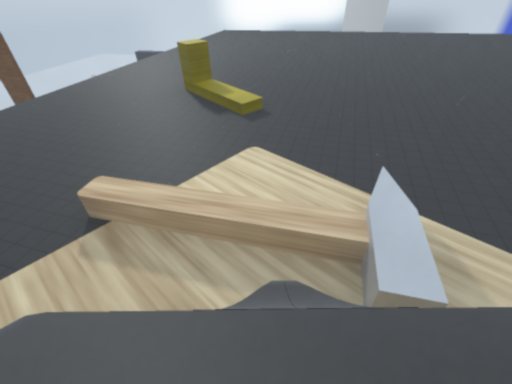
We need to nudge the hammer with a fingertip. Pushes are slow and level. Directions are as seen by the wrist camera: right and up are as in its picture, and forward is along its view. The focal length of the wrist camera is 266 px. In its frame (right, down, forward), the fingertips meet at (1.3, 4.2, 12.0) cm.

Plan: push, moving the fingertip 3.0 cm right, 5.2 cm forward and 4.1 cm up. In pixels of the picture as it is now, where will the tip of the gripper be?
(321, 193)

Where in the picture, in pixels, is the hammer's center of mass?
(367, 239)

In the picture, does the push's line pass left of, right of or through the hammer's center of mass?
Left of it

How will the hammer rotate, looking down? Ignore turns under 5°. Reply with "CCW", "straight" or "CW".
CW
